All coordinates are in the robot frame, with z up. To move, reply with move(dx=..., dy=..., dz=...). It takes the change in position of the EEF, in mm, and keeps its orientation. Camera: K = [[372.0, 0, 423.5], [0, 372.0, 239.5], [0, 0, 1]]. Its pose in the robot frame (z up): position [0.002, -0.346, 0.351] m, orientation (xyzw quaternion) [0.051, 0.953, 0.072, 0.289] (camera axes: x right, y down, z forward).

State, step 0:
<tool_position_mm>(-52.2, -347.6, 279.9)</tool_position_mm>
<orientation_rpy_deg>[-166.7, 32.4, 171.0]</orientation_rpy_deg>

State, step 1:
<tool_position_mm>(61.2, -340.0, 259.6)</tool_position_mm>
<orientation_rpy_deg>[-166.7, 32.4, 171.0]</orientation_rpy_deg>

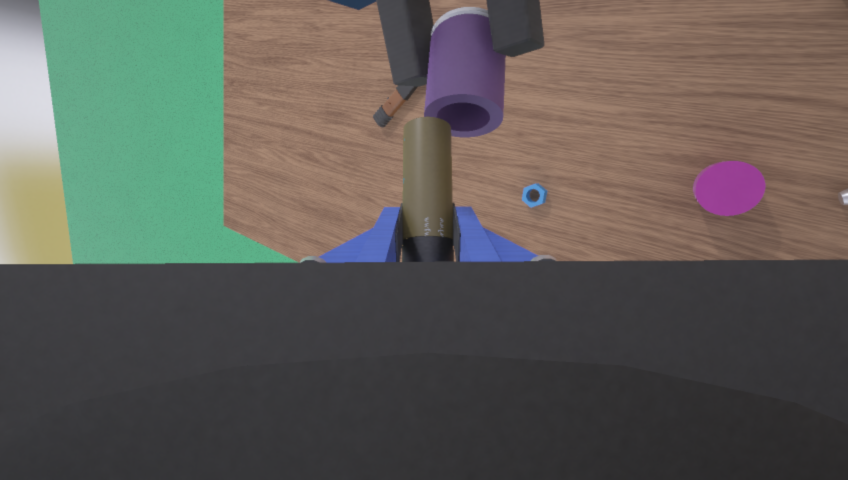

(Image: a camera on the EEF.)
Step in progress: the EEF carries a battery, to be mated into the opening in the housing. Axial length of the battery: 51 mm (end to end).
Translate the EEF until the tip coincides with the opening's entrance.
move(dx=-10.3, dy=-1.1, dz=-3.8)
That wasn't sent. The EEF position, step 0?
(-52.2, -347.6, 279.9)
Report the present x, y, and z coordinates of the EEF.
(61.2, -340.0, 259.6)
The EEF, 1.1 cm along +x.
move(dx=11.0, dy=0.0, dz=0.0)
